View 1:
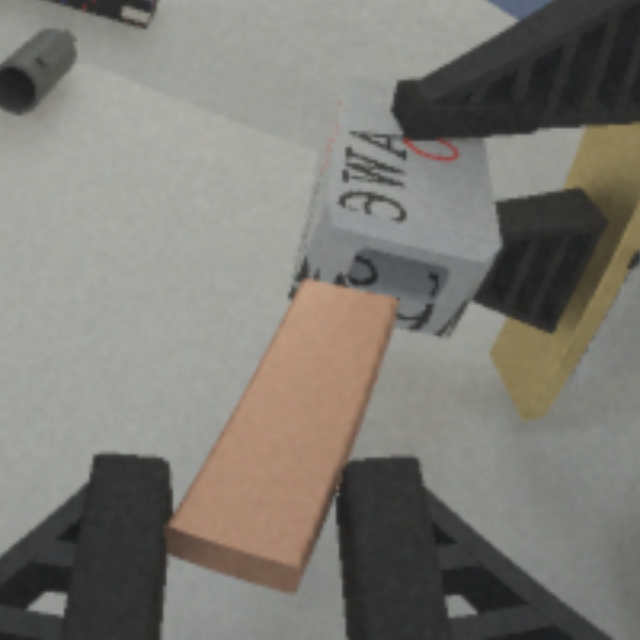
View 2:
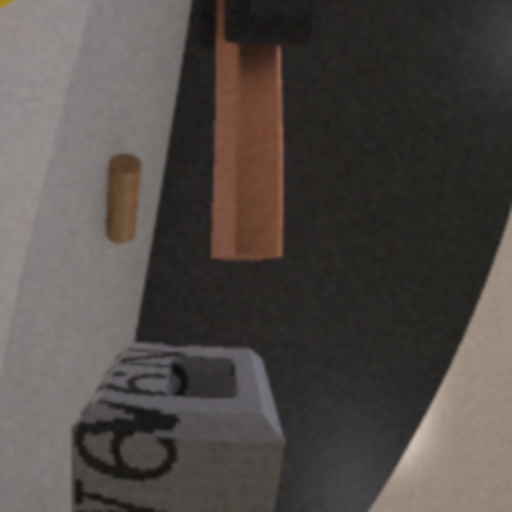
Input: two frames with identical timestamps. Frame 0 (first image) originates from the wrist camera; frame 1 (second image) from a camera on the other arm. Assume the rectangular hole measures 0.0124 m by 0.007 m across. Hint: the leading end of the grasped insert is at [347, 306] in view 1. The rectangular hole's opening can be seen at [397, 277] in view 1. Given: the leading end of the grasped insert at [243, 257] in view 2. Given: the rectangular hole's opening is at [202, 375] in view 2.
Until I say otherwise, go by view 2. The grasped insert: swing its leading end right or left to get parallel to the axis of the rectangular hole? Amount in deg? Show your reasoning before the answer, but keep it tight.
Leading end at [243, 257]
20 mm back along its center line: [246, 89]
If it were straight, that would be at [249, 81]
The difference has a component of 2.5 px left
At about 8.46 px/mm, that's 2.5 / 8.46 = 0.3 mm
Its back end leans asin(0.3 / 20) = 1° that way, so its leading end points right
Answer: 1° left

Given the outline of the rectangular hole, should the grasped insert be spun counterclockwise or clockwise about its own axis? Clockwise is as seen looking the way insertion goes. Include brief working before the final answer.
Across its leading end, its midline runs from [220, 256] to [266, 258]
Matched to the rectangular hole, that would run from [219, 256] to [268, 258]
So it's rolled about 12° counterclockwise
Answer: Clockwise

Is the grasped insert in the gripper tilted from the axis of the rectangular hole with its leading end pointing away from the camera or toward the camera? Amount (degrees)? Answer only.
10° toward

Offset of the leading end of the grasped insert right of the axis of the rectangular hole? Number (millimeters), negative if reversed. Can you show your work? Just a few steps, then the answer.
Leading end at [243, 257], rectangular hole at [202, 375]
Gap along the axis ≈ 11.7 mm
Pushed straight in, it lands at [237, 356]
Its miss has a component of 33.2 px right
Scale that way ≈ 9.21 px/mm
Offset = 33.2 / 9.21 = 3.6 mm
Answer: +3.6

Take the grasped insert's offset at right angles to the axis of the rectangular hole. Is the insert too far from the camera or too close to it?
Too far from the camera, by 7.0 mm.
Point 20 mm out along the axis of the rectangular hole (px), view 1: [391, 396]
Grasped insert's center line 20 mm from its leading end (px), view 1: [290, 439]
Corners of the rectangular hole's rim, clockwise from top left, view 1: [359, 245], [454, 268], [433, 306], [342, 284]
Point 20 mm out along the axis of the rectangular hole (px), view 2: [213, 181]
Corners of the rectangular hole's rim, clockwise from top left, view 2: [172, 354], [234, 357], [238, 399], [162, 395]
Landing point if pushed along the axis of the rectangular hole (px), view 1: [355, 242]

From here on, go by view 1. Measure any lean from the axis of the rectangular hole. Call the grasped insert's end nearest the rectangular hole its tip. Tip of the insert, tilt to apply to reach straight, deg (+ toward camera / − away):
2°

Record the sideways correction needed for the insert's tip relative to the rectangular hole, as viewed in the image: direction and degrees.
Left, 10°

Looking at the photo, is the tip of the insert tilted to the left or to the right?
To the right.
